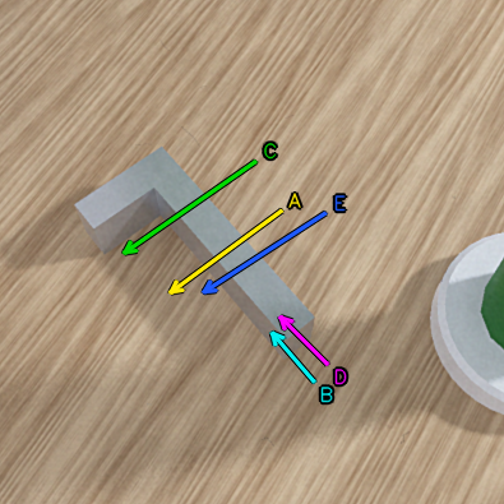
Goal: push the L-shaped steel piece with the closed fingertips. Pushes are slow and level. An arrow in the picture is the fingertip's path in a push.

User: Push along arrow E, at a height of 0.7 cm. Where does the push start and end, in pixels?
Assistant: From (325, 213) to (204, 291)

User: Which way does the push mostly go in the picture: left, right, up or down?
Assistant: left

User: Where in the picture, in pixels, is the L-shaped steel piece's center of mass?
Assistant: (196, 240)

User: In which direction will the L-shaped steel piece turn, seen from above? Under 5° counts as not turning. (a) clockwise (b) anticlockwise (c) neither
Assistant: a
